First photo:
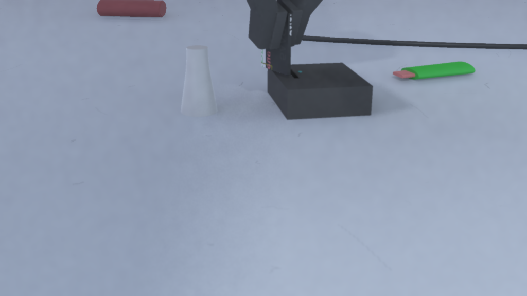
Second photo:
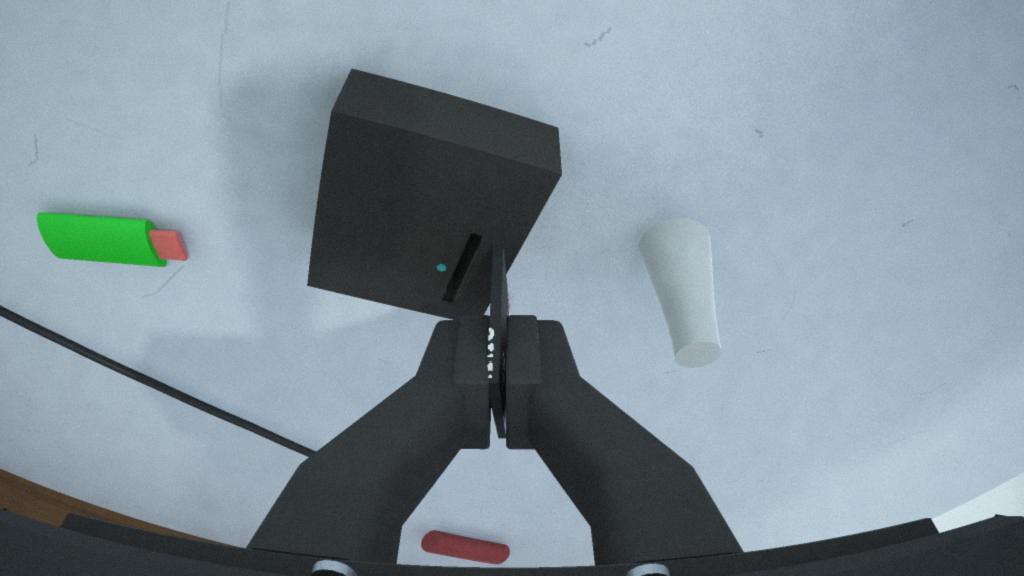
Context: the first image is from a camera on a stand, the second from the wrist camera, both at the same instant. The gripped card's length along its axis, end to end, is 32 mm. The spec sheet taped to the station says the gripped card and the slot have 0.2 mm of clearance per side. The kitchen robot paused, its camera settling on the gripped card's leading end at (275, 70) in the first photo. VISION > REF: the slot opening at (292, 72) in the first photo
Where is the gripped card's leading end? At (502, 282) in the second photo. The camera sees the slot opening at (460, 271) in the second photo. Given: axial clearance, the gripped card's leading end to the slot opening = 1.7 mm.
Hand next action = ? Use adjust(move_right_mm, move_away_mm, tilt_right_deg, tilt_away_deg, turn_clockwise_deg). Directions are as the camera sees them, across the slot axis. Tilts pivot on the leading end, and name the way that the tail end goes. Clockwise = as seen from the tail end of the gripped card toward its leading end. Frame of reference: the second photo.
adjust(-9.4, -0.9, 0, 0, 23)
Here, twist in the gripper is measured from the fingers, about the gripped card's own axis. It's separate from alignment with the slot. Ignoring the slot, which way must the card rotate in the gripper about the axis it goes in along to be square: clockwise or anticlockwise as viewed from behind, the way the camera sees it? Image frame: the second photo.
clockwise
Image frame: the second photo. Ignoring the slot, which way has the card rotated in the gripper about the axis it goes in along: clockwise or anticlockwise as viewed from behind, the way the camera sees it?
anticlockwise
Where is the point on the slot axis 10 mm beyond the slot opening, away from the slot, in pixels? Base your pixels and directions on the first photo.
(292, 54)
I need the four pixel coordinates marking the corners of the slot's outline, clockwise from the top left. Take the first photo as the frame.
(284, 67), (289, 67), (299, 78), (294, 78)
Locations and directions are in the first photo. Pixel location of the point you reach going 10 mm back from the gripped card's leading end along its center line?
(275, 52)
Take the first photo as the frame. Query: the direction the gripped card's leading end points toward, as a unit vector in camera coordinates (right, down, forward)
[-0.01, 0.94, 0.35]
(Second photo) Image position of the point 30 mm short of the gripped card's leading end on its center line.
(498, 404)
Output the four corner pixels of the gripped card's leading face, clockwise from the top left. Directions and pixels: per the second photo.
(493, 246), (503, 245), (510, 314), (501, 315)
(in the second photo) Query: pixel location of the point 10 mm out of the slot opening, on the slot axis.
(457, 307)
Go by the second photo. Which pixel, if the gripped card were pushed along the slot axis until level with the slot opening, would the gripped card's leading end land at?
(502, 277)
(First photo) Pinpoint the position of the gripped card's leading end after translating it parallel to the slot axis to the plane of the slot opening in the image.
(275, 73)
